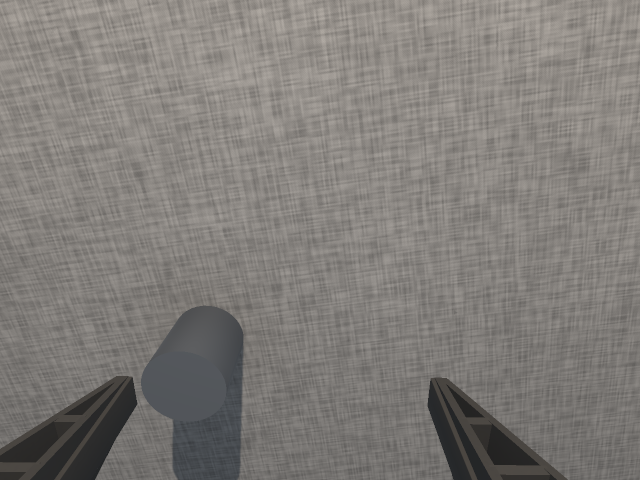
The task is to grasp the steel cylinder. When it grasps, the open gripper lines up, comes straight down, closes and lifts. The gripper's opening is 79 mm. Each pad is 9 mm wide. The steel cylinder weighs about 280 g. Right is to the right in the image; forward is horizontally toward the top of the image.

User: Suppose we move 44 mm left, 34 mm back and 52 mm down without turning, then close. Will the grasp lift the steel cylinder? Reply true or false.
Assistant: true
